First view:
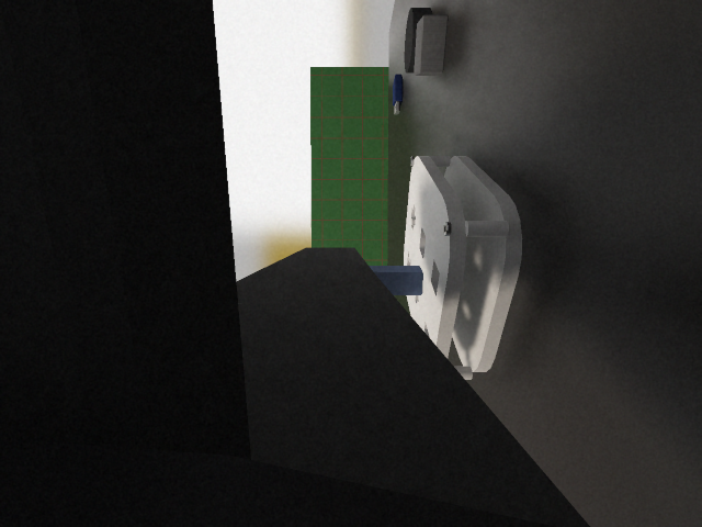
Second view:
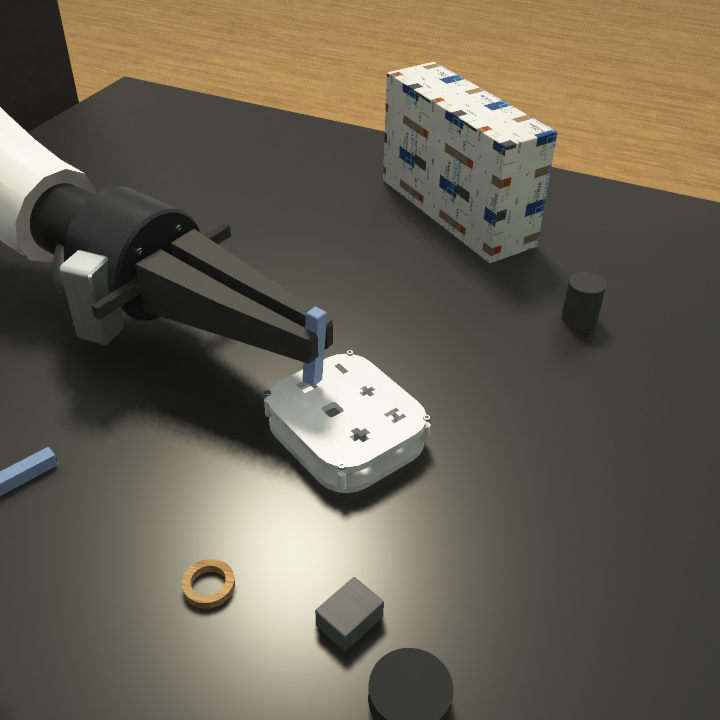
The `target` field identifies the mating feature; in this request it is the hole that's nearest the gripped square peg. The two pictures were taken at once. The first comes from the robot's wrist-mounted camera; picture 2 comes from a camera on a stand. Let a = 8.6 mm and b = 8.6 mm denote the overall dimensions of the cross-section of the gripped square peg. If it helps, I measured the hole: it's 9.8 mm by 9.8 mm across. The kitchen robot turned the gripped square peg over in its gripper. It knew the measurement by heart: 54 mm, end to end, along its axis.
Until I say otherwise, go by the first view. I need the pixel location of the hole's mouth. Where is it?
(434, 277)
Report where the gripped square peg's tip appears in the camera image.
(421, 280)
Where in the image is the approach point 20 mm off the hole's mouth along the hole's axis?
(378, 277)
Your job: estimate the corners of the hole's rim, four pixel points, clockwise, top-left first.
(433, 258), (439, 273), (436, 296), (430, 281)
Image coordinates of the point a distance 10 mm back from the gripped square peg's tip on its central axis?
(394, 280)
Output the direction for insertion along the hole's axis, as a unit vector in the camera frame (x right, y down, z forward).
[1.00, 0.00, 0.00]
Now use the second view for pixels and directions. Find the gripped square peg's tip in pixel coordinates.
(312, 380)
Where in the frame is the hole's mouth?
(307, 385)
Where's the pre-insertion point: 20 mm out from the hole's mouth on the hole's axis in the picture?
(306, 360)
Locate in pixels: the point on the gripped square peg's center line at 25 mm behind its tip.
(314, 350)
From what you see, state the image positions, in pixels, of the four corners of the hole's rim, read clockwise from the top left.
(295, 384), (308, 378), (318, 386), (305, 393)
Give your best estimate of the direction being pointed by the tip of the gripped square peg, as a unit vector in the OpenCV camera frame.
[-0.08, 0.74, 0.67]
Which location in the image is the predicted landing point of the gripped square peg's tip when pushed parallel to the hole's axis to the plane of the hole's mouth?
(312, 385)
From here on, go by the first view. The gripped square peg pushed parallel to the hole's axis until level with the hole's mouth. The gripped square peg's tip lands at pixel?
(432, 280)
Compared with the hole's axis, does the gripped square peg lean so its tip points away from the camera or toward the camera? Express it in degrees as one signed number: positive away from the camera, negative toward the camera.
-4
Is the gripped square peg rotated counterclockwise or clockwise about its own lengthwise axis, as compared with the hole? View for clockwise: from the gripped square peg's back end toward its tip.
Counterclockwise
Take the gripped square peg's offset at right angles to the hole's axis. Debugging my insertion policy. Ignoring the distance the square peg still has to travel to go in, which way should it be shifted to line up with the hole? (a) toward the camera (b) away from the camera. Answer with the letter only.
a
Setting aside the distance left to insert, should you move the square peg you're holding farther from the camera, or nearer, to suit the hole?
Nearer
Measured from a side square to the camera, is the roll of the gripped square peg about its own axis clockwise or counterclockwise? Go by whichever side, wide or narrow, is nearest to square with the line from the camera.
Clockwise
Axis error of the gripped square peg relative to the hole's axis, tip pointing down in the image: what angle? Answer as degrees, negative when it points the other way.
0
